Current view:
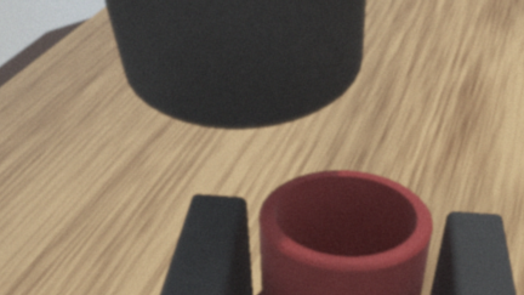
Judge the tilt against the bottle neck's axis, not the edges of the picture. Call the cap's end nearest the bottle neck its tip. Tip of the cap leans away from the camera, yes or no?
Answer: Yes

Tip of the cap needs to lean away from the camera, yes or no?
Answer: No

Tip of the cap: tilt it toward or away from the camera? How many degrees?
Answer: Toward, 11.3°

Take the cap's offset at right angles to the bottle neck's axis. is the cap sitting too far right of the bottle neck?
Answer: no

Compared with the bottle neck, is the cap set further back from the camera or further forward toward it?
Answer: Further back

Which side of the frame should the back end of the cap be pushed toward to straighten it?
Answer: Right

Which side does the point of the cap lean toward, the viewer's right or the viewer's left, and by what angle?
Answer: The viewer's right, 2.1°

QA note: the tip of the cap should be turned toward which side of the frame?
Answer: Left
